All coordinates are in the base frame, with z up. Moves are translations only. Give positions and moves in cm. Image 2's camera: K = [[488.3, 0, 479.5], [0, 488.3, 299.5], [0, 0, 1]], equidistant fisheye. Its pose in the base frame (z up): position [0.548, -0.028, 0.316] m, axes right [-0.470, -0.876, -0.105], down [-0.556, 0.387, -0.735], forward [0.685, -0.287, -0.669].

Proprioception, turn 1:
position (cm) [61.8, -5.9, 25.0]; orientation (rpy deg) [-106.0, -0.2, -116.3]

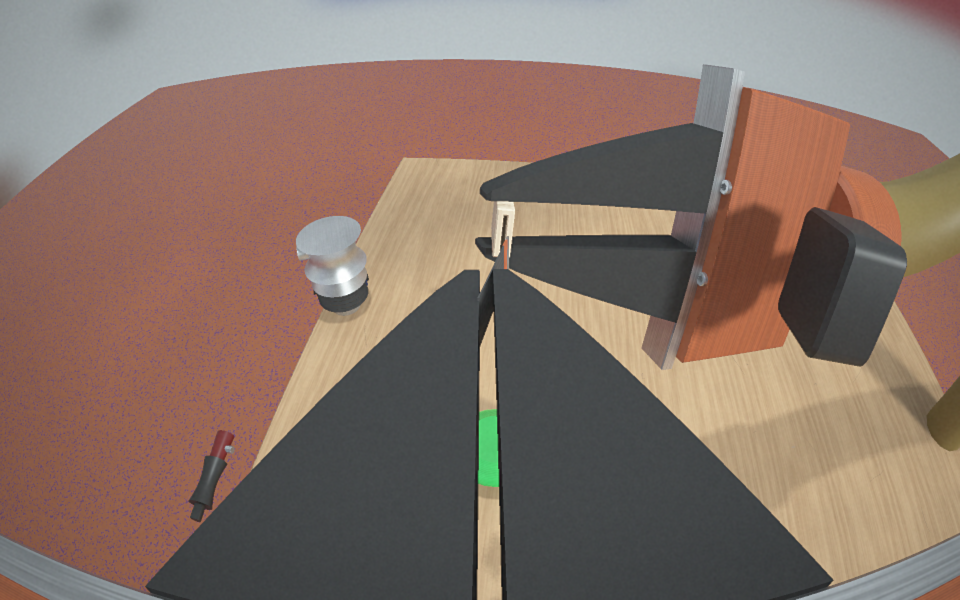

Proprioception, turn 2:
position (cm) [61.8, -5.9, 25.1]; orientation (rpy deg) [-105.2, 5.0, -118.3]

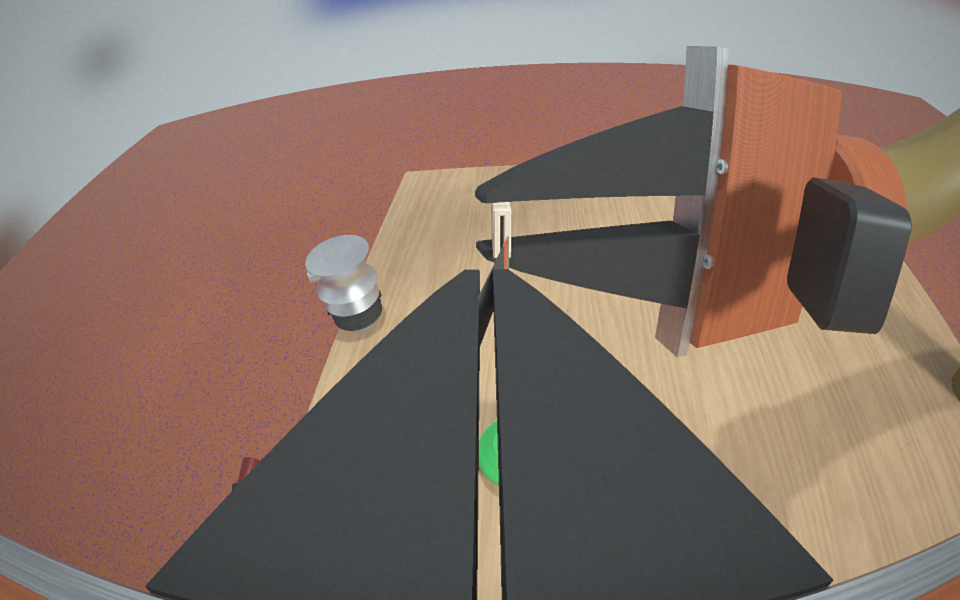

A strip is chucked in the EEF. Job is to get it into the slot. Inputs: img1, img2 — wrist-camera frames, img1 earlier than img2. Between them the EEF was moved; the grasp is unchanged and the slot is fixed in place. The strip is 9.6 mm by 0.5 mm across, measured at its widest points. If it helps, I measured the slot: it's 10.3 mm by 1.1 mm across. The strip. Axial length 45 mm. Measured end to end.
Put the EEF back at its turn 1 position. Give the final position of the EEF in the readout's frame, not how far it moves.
[61.8, -5.9, 25.0]
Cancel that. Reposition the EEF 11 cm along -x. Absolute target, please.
[50.8, -5.9, 25.1]
